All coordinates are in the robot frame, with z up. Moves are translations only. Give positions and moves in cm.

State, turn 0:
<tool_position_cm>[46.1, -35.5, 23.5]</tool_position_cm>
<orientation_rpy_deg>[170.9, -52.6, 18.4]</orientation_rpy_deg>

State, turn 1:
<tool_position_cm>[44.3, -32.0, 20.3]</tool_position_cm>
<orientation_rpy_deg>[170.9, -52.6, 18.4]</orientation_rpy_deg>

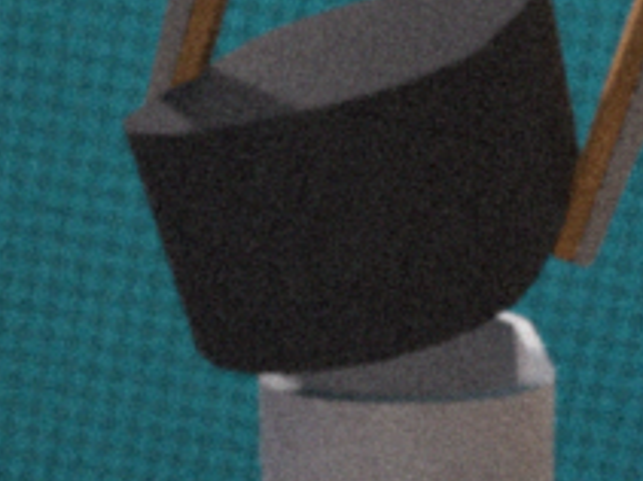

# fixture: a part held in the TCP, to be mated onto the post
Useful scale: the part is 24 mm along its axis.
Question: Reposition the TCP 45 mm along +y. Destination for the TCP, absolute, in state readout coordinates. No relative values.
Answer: [44.3, -27.5, 20.3]
